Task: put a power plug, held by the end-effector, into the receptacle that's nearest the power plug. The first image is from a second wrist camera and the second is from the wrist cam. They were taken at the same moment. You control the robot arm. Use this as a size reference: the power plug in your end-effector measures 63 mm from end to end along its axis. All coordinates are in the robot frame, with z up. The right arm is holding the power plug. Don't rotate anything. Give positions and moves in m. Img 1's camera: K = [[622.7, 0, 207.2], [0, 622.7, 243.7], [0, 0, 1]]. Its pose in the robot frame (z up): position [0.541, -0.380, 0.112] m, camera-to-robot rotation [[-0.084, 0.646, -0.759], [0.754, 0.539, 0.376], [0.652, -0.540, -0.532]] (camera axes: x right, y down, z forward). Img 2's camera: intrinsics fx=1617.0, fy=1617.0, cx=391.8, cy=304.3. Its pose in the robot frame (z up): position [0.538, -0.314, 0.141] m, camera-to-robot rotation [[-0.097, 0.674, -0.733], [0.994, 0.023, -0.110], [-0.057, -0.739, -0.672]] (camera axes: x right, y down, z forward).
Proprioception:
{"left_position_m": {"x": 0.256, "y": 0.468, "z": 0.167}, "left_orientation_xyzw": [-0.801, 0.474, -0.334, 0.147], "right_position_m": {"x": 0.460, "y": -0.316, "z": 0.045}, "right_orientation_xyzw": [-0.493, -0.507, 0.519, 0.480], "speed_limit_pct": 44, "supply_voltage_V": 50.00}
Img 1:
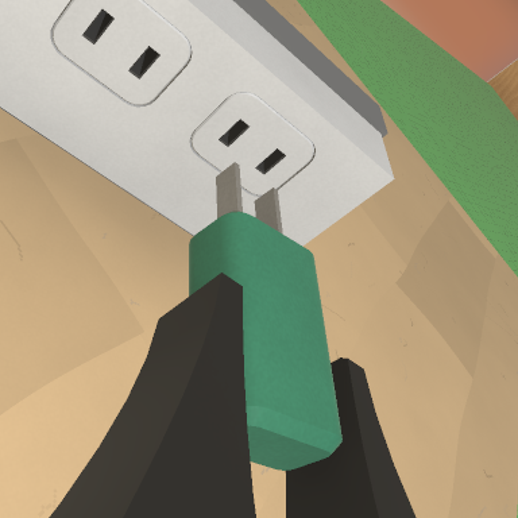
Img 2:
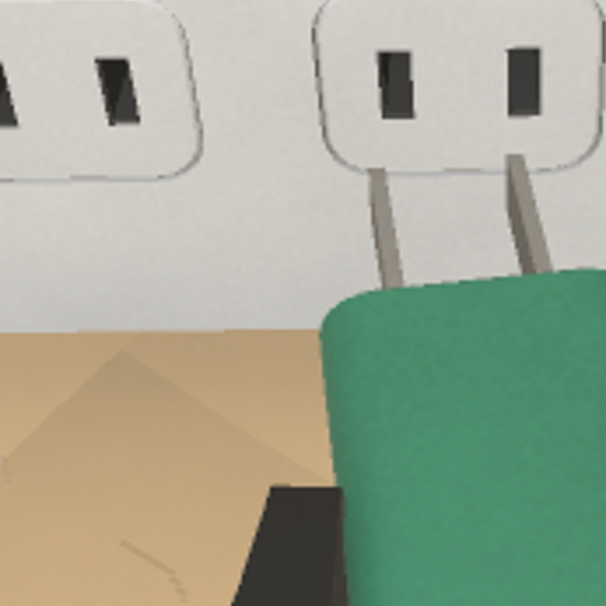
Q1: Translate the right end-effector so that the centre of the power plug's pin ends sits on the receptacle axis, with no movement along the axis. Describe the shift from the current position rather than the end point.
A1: {"x": 0.000, "y": 0.001, "z": 0.001}
